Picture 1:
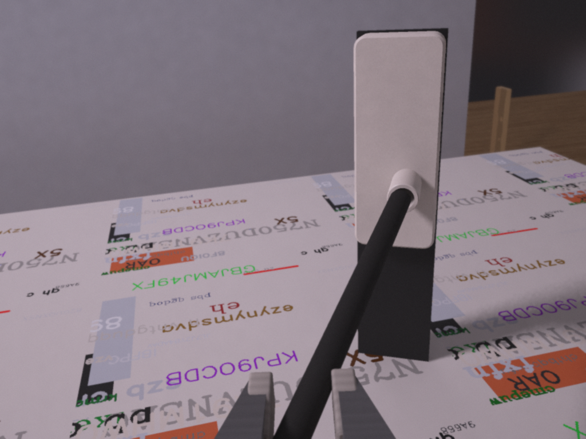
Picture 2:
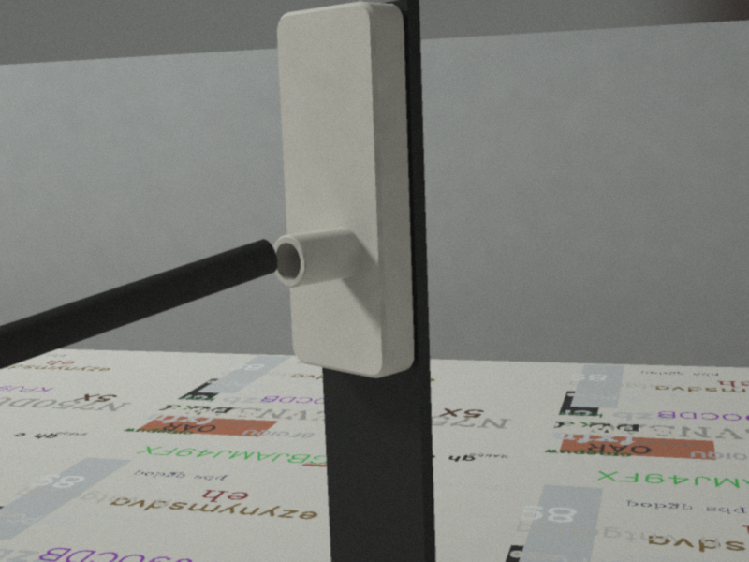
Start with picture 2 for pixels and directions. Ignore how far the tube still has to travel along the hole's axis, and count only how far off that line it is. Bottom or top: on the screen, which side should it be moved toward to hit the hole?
bottom
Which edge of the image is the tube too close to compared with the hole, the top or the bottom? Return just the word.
top
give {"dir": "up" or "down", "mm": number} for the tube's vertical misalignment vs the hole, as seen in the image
{"dir": "up", "mm": 2.1}
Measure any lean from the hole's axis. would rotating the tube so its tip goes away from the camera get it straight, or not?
yes
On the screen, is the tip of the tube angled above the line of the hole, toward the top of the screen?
Yes
